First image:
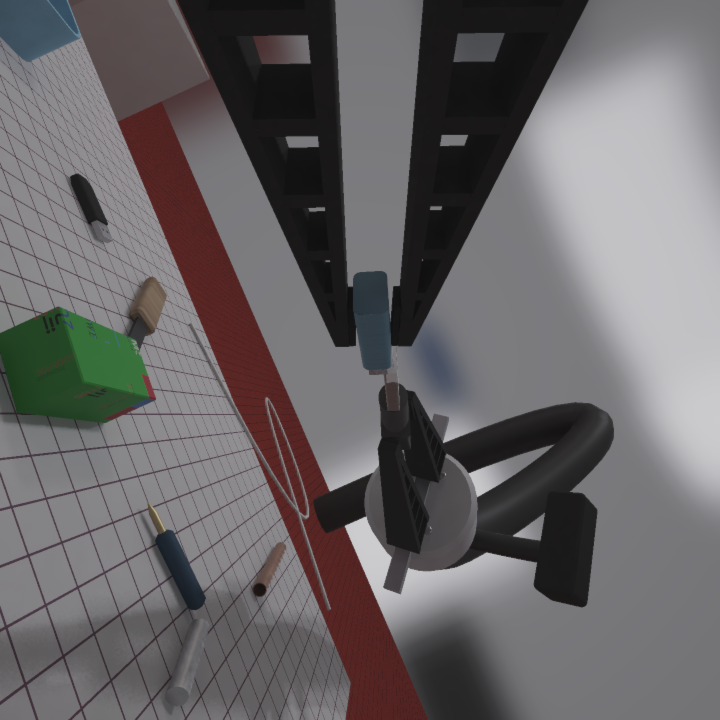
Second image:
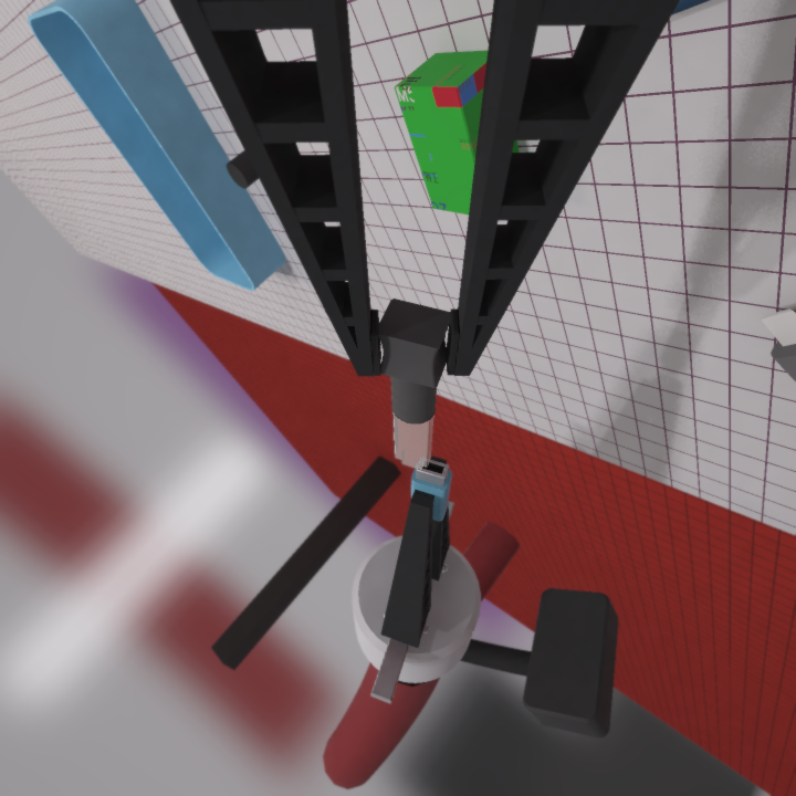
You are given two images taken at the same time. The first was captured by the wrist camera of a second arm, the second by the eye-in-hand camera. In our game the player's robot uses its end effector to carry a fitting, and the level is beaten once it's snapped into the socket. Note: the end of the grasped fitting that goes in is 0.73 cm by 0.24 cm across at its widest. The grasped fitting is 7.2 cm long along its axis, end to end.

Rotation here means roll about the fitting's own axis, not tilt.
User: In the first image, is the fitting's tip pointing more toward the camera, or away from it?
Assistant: toward

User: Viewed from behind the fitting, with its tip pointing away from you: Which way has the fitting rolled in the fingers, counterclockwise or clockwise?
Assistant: clockwise

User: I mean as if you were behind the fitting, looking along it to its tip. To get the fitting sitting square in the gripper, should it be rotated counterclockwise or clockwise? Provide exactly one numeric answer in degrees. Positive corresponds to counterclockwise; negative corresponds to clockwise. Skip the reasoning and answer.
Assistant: +19

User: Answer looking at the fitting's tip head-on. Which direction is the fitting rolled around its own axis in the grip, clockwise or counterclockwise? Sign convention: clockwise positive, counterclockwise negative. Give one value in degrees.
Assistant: -19

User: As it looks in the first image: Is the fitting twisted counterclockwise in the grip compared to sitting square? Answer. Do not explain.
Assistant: yes

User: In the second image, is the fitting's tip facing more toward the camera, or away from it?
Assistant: away
